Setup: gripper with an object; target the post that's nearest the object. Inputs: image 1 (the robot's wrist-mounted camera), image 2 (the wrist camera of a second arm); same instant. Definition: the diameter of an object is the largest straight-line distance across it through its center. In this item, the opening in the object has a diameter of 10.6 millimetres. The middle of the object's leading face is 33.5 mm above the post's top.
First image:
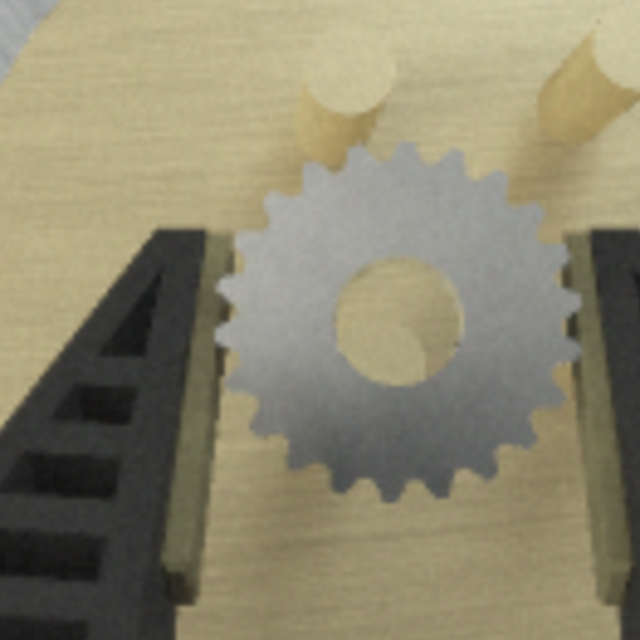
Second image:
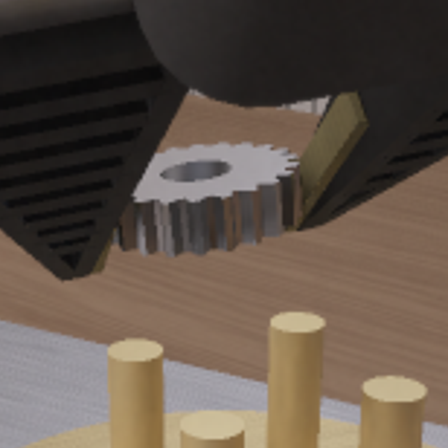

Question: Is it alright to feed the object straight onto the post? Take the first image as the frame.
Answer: Not yet. Tilt the object's tail end 5.6° right, pivoting on its leading end. Move the object 1 mm right and 3 mm down in the image. Then push it straight on.
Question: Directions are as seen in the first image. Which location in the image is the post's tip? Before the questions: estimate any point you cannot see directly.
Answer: (378,366)
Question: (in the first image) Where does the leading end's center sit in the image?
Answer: (398,326)
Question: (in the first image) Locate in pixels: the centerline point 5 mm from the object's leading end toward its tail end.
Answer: (398,322)
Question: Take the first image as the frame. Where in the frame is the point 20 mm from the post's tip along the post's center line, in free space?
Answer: (396,360)
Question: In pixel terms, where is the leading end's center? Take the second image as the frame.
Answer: (201,221)
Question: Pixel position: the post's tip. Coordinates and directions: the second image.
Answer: (212,424)
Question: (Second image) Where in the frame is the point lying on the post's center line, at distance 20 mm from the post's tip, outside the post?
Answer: (213,309)
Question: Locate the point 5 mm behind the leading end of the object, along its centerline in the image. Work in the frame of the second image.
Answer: (198,189)
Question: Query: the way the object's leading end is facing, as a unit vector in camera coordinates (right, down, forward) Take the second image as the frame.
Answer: [0.14, 0.89, 0.43]
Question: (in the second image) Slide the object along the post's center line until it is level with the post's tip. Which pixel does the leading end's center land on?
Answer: (200,418)
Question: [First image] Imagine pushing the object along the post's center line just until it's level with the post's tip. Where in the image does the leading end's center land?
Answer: (368,342)
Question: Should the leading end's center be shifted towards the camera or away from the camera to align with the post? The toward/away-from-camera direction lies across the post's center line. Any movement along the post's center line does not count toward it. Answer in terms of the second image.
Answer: Towards
